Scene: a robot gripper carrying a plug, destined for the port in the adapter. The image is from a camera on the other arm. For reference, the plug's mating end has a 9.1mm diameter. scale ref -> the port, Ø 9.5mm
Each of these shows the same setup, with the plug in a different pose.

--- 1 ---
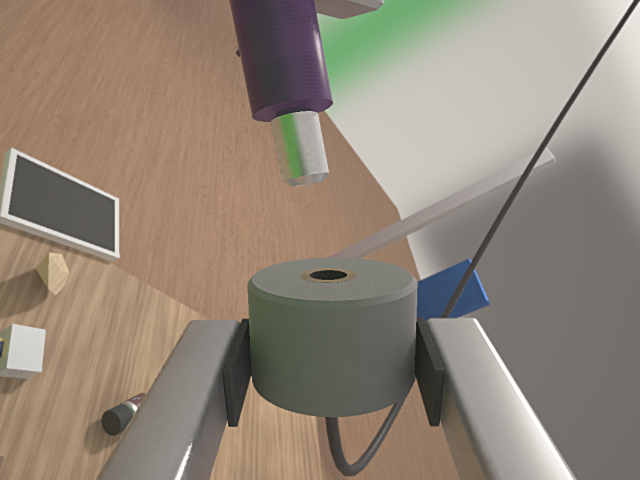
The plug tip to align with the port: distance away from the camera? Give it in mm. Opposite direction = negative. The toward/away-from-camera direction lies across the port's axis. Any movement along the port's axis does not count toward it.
22

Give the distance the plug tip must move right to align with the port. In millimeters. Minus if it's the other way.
4
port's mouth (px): (328, 275)

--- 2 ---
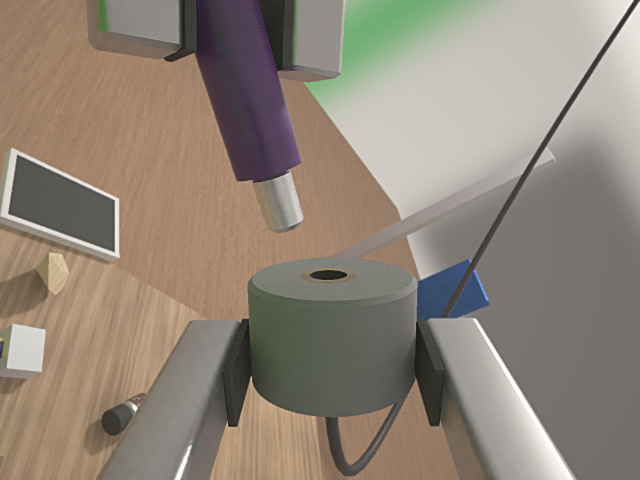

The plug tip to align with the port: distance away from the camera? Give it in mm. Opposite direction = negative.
4

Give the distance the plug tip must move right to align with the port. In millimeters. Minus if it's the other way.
10
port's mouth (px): (328, 275)

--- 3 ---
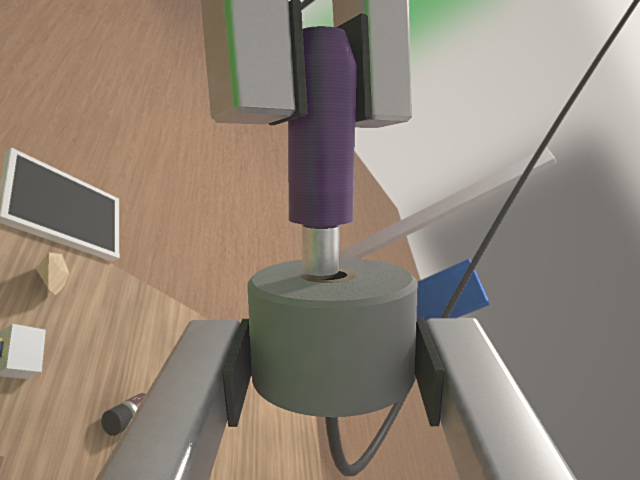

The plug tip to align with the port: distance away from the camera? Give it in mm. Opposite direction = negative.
1

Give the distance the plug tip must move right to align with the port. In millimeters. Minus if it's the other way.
2
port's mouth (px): (328, 275)

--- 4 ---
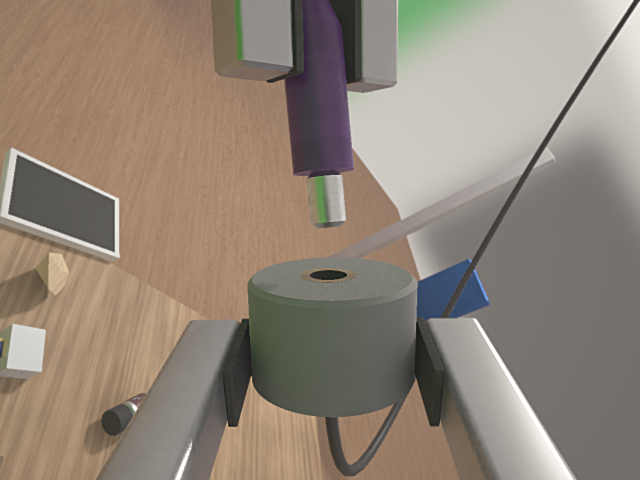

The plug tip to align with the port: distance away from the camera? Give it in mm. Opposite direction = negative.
-4

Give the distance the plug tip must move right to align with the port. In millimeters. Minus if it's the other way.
0
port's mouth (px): (328, 275)

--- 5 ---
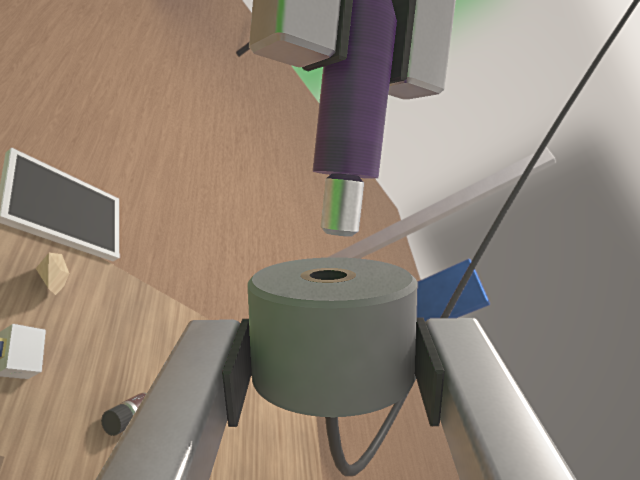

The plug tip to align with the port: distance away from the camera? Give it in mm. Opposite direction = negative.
4

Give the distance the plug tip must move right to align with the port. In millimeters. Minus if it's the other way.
-3
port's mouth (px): (328, 275)

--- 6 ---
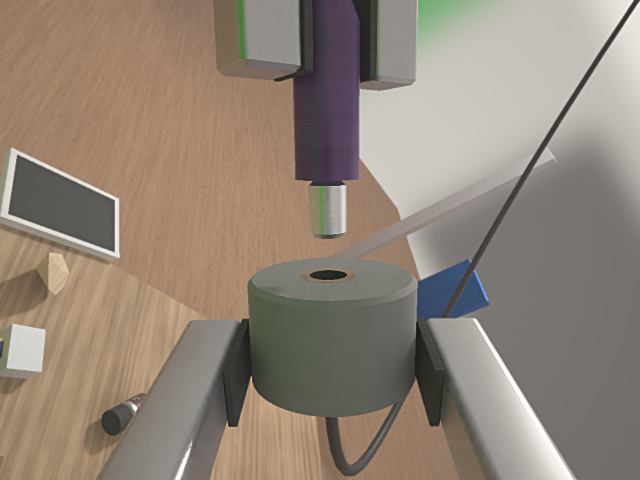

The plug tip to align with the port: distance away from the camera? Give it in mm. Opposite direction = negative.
0

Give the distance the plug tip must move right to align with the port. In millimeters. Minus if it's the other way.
0
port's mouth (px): (328, 275)

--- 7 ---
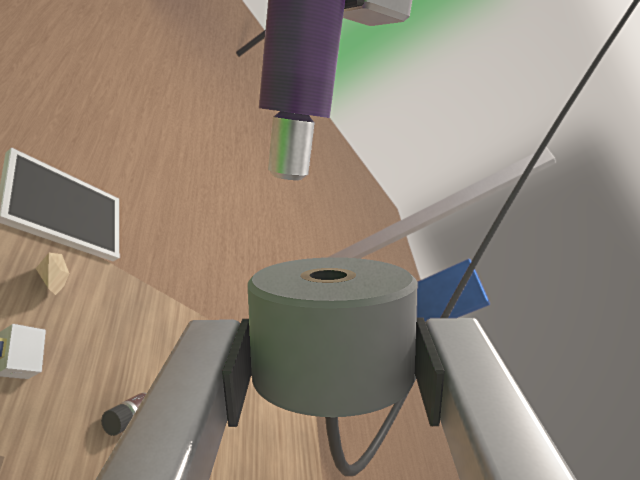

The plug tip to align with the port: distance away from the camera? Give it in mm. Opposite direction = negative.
6

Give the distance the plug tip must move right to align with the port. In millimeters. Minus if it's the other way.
9
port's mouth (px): (328, 275)

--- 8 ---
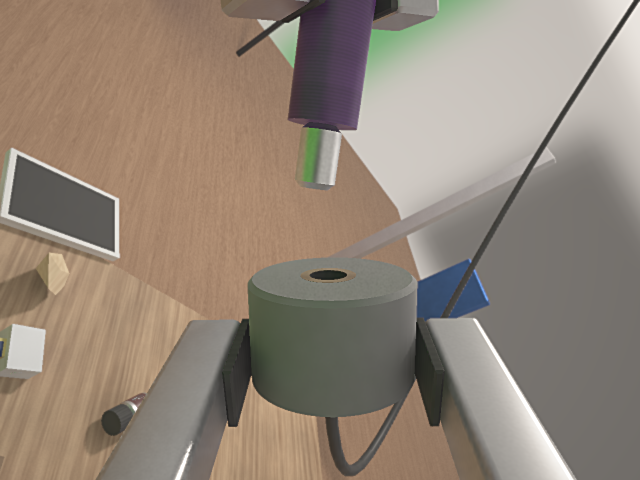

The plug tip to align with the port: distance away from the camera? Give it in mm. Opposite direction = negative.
7

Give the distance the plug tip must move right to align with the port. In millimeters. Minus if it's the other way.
3
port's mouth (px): (328, 275)
